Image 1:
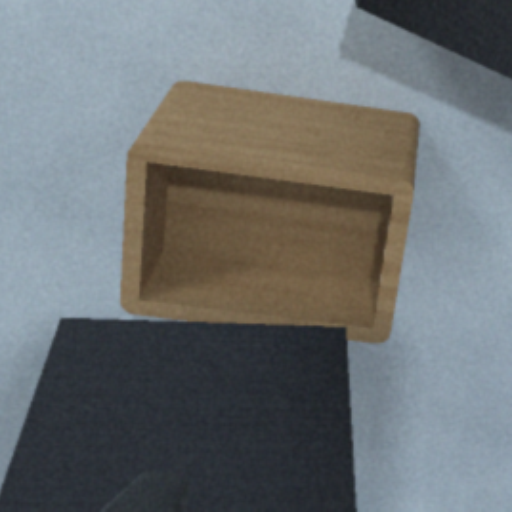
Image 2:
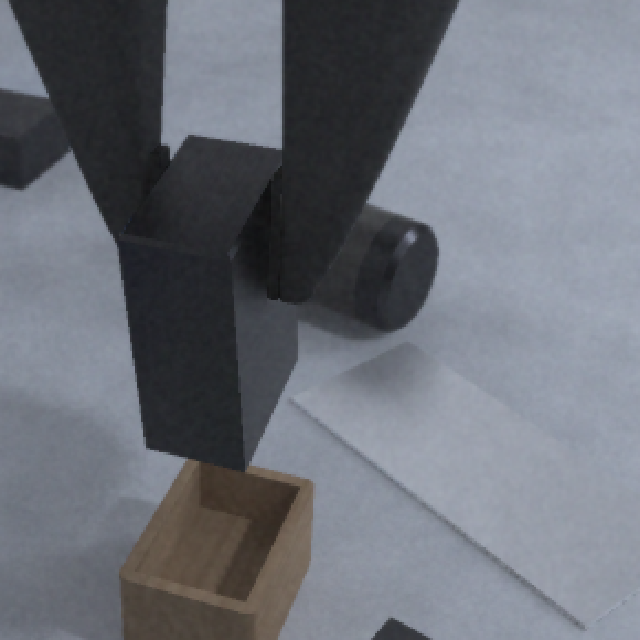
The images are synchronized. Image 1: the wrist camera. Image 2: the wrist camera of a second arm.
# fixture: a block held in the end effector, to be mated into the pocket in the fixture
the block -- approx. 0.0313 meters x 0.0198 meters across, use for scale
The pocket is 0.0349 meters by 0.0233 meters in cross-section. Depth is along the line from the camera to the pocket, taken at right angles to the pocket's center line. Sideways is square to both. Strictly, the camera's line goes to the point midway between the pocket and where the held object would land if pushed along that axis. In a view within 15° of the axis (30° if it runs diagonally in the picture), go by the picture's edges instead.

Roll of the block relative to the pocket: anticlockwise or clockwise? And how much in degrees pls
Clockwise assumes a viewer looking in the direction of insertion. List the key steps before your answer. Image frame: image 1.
Across its leading end, its midline runs from [68, 383] to [329, 388]
Matched to the pocket, that would run from [68, 383] to [329, 388]
So it's rolled about 0°
So: 0°
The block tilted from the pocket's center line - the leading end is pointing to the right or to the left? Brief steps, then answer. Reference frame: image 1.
Leading end at [202, 386]
10 mm back along its center line: [194, 449]
If it were straight, that would be at [180, 447]
The difference has a component of 13.1 px to the right
At about 9.34 px/mm, that's 13.1 / 9.34 = 1.4 mm
Its tail end leans asin(1.4 / 10) = 8° that way, so its leading end points to the left
So: Left
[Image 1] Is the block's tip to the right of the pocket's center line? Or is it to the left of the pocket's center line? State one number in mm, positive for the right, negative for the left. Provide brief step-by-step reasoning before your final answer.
Leading end at [202, 386], pocket at [264, 248]
Gap along the axis ≈ 30.5 mm
Pushed straight in, it lands at [252, 246]
Its miss has a component of 12.0 px to the left
Scale that way ≈ 6.96 px/mm
Offset = 12.0 / 6.96 = 1.7 mm
So: -1.7
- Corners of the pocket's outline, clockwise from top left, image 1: [146, 161], [394, 195], [373, 328], [138, 299]
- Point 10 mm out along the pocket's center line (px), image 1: [251, 288]
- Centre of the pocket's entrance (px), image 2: [221, 527]
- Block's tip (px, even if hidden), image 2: [224, 404]
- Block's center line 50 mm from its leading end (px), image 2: [208, 196]
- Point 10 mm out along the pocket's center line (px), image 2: [221, 490]
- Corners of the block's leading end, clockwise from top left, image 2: [208, 344], [293, 363], [242, 471], [151, 449]
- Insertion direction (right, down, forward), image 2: [-0.01, 0.85, 0.53]
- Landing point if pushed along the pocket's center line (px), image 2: [224, 521]
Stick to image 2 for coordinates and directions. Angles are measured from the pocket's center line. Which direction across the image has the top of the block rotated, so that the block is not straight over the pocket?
Left
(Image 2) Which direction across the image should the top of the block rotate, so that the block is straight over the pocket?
Right
